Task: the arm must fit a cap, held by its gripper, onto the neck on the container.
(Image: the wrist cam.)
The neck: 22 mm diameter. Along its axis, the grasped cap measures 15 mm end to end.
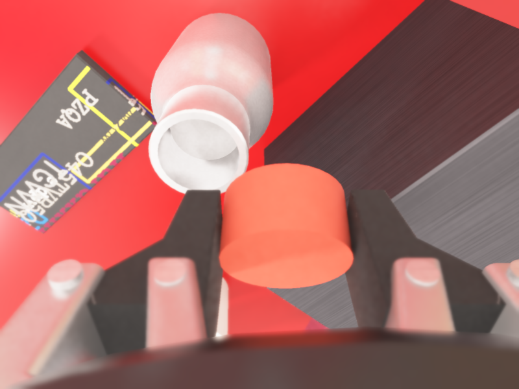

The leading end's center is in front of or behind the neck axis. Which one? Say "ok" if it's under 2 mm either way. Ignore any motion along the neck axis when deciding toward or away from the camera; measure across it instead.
Behind
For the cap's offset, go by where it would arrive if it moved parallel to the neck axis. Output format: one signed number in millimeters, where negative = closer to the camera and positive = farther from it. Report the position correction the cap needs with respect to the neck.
-6.1
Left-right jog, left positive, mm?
19.4 mm
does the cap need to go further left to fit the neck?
yes
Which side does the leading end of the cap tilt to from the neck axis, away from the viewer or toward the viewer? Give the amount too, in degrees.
20° toward
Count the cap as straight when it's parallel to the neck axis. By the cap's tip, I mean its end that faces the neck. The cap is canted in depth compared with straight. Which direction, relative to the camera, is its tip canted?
Toward the camera
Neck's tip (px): (198, 157)
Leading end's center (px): (284, 200)
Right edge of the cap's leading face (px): (342, 204)
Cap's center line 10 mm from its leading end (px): (284, 241)
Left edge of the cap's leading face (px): (224, 197)
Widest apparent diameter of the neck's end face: 97 px
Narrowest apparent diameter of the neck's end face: 82 px
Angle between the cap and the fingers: 19°
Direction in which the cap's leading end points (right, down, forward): [0.02, -0.82, 0.58]
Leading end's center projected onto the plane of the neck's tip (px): (282, 186)
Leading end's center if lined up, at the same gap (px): (195, 171)
